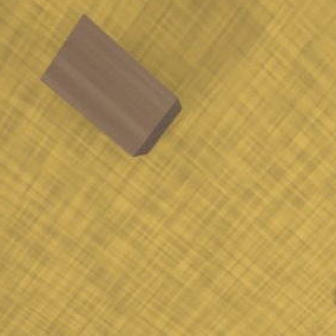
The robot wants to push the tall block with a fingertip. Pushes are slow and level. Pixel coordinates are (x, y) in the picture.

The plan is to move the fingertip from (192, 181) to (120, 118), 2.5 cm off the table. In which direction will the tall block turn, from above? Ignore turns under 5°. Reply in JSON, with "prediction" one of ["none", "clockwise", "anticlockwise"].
{"prediction": "clockwise"}
